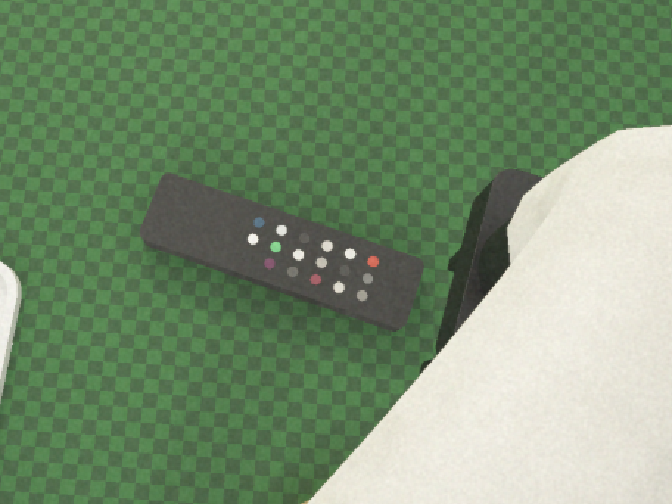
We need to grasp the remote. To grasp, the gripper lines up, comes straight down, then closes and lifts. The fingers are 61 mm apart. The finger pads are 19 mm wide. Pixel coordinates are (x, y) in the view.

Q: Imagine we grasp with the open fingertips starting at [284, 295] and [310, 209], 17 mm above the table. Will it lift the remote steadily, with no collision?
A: Yes
